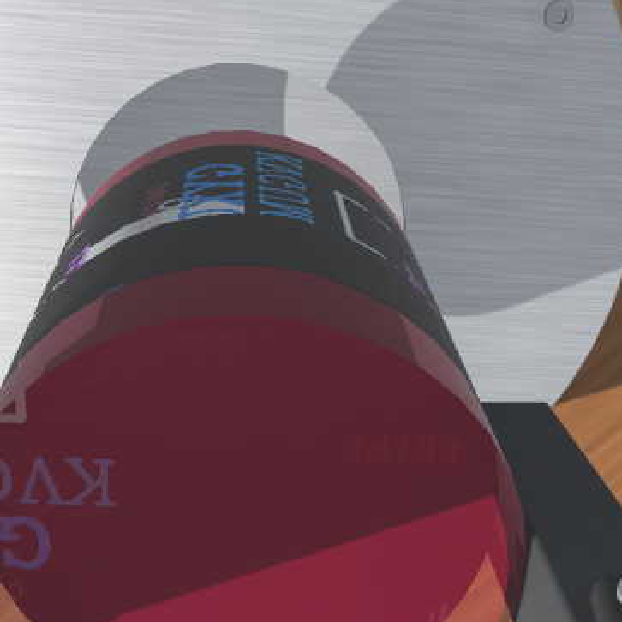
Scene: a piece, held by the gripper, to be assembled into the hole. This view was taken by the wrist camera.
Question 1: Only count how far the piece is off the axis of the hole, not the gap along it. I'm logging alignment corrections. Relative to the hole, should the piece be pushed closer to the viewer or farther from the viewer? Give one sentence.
It should be pushed closer to the viewer.
